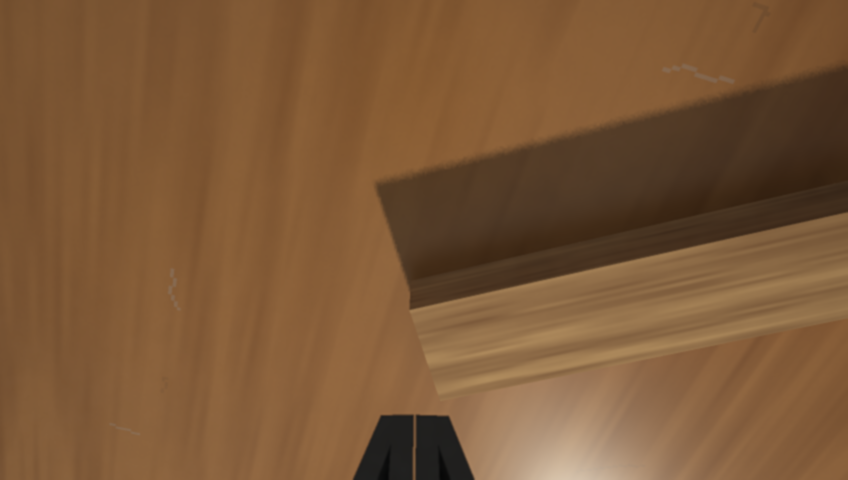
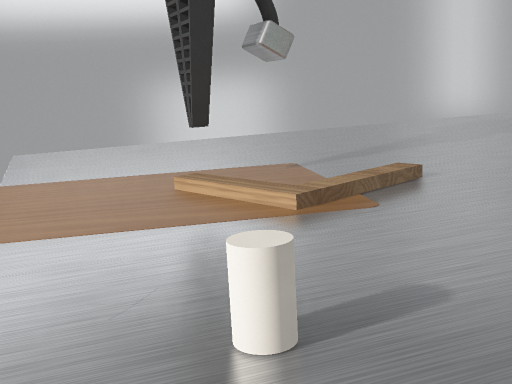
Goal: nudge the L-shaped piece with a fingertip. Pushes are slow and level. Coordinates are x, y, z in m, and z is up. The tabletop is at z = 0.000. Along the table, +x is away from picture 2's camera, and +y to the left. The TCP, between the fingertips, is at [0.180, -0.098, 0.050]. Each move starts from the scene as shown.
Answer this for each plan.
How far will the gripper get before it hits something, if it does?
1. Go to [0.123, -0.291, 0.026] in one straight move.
All the way
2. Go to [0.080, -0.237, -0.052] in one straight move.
About 0.098 m
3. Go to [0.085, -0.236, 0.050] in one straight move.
All the way
